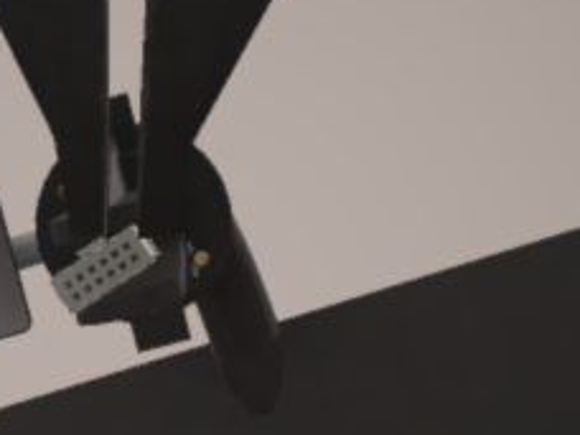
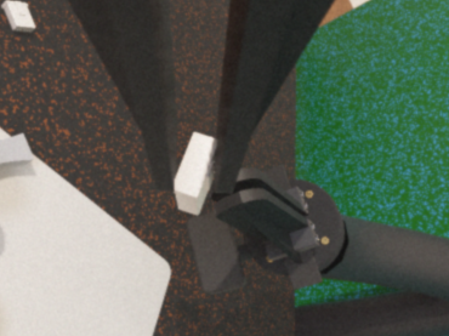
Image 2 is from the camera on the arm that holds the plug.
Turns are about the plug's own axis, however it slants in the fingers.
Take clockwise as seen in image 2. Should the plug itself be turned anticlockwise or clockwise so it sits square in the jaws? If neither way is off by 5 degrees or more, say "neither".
Anticlockwise
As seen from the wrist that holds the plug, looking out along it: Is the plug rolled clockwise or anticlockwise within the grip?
Clockwise
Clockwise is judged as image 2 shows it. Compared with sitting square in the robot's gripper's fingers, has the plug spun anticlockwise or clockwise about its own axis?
Clockwise
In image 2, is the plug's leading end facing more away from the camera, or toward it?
Away
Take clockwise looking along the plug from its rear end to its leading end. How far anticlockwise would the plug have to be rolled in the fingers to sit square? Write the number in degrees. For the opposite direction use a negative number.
+18.7
